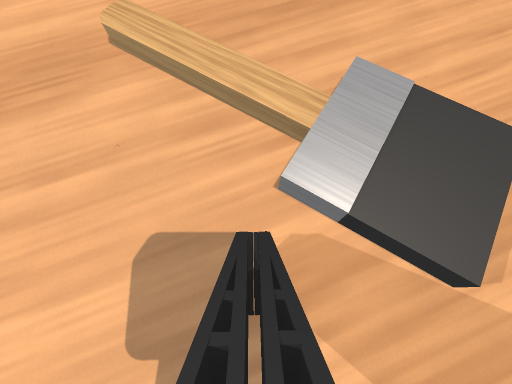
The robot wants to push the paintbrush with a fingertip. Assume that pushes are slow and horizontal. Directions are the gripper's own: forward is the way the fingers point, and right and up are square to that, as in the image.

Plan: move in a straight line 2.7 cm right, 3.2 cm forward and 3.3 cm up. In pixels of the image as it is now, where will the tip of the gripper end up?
(319, 134)

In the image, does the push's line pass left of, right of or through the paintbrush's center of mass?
Through it

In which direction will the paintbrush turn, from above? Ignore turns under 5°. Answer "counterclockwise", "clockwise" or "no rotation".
no rotation

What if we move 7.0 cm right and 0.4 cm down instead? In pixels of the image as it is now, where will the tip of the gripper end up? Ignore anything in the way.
(457, 259)
